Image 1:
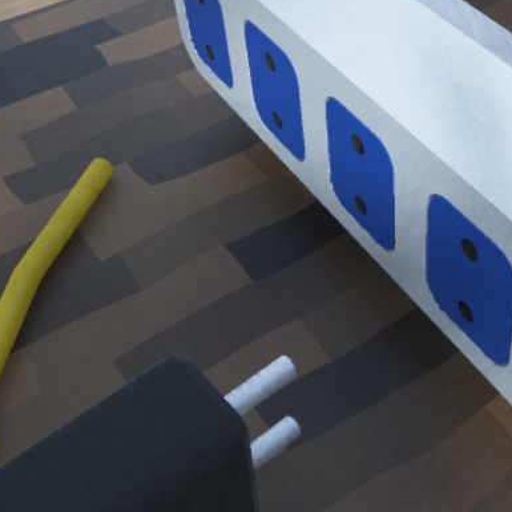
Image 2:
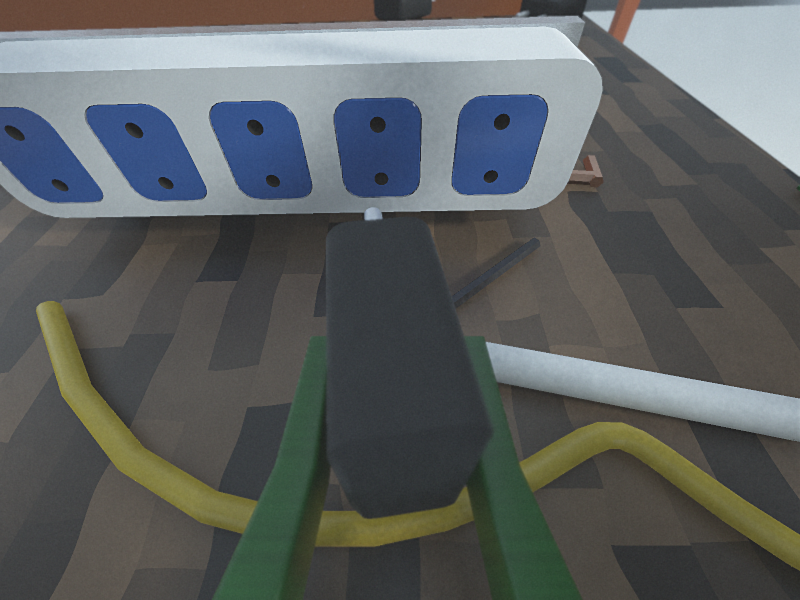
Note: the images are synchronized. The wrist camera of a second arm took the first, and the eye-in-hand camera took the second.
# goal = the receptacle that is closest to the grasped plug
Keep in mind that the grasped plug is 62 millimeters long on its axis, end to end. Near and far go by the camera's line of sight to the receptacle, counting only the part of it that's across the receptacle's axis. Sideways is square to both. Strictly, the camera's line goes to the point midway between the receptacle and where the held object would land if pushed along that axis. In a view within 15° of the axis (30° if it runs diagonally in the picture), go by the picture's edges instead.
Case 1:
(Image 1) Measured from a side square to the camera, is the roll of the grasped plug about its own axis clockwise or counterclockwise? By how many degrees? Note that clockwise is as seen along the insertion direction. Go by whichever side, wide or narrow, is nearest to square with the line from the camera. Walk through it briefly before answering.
Across its tip, its midline runs from (285, 388) to (300, 402)
Square to the camera, that would run from (286, 386) to (299, 405)
So it's rolled about 29° counterclockwise
So: Counterclockwise, 29°
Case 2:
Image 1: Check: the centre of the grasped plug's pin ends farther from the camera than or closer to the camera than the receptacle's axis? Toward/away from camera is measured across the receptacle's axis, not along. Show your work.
Image 1: tip at (292, 395), receptacle at (467, 281)
Image 2: tip at (374, 242), receptacle at (379, 153)
Let g be the gap along the axis, d the offset away from image 1's camera, and s the offset downward in image 1
s ≈ 1.7 mm
In image 1 it looks 38.3 mm out along the axis: 0.9 g + 0.44 d = 38.3
In image 2 it looks 22.5 mm out along the axis: 0.47 g + 0.8 d + 0.37 s = 22.5
Solving: g = 41.0 mm, d = 3.3 mm
So: Farther
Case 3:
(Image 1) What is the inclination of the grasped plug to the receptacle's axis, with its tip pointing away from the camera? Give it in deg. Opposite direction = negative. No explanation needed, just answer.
6
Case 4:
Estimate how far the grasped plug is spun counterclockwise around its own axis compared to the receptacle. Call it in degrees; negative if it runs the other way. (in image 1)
-1
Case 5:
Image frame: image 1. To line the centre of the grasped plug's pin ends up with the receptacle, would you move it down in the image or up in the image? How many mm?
Up, 1.7 mm
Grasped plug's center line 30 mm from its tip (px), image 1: (149, 502)
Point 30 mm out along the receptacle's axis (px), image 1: (343, 355)
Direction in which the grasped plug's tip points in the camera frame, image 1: [0.72, -0.42, 0.55]
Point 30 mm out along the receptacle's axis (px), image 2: (376, 207)
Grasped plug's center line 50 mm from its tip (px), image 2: (400, 418)
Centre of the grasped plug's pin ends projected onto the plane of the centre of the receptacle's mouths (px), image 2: (379, 163)
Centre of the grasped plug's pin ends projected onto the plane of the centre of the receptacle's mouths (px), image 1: (466, 292)
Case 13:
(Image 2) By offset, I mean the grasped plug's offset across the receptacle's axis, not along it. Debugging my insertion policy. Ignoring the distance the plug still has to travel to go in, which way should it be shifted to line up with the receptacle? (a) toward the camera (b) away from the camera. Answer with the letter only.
a
